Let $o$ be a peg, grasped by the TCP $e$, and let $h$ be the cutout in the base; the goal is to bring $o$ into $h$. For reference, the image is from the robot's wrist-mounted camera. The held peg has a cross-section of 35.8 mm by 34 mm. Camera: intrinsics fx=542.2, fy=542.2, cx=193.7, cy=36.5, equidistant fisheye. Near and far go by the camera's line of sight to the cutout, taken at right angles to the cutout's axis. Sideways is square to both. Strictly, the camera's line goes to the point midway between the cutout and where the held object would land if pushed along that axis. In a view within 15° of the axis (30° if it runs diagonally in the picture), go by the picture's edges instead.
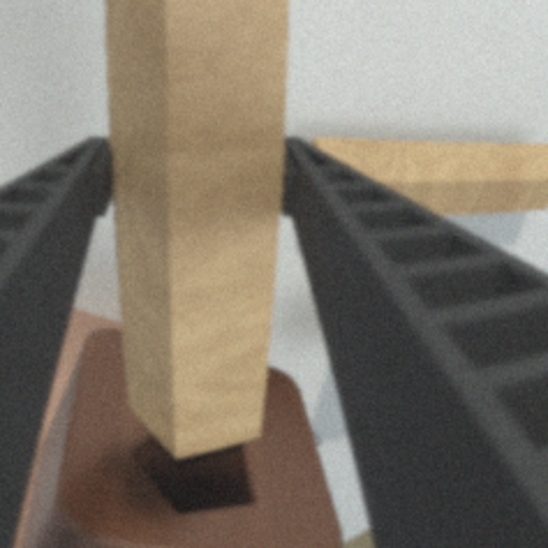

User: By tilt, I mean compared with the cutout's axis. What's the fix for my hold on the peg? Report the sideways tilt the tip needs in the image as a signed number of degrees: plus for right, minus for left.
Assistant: -19°

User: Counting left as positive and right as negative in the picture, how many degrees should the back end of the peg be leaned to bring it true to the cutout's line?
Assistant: -19°

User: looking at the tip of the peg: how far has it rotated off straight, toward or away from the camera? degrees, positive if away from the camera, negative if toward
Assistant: +10°

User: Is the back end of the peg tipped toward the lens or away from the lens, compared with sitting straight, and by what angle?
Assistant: Toward the lens, 10°

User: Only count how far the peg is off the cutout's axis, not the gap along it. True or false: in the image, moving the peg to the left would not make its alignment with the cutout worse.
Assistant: False

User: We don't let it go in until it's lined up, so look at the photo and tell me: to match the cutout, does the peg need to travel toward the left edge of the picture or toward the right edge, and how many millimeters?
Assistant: Toward the right edge, 8.3 mm

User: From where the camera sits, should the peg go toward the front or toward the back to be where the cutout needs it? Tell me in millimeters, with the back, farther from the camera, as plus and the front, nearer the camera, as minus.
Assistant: -1.4 mm

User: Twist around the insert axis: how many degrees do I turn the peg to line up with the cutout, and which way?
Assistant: 2°, counterclockwise

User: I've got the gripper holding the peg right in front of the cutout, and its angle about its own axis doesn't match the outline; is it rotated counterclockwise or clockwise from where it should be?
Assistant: It's rotated 2° clockwise from where it should be.

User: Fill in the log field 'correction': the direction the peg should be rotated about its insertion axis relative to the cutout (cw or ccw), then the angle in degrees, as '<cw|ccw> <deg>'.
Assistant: ccw 2
